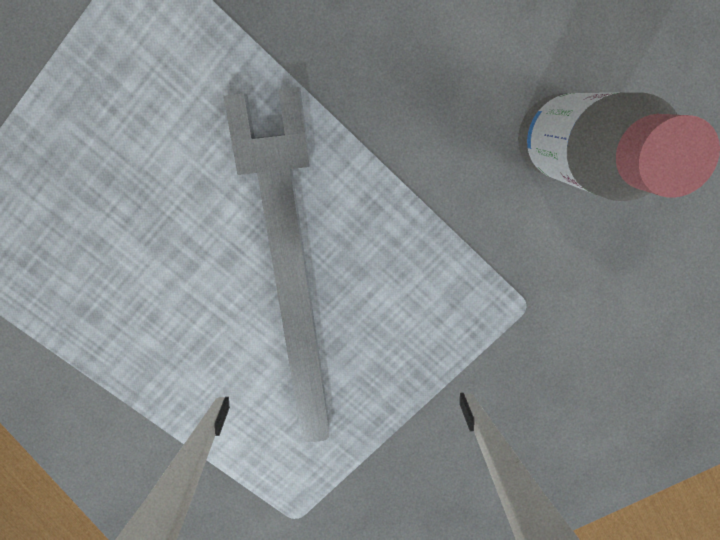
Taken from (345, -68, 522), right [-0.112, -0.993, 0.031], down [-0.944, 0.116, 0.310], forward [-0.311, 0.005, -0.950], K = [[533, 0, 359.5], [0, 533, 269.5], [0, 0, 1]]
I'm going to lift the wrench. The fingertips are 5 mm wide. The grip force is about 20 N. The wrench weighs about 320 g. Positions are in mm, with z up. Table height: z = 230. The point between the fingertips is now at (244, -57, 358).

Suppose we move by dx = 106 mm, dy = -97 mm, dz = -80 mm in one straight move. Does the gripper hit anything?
Yes

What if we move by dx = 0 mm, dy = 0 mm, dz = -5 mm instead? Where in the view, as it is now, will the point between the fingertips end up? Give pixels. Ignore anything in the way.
(345, 392)

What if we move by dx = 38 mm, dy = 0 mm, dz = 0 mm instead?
(331, 300)

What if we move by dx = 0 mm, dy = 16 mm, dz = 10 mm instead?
(298, 421)

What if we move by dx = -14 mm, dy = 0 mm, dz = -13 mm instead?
(349, 412)
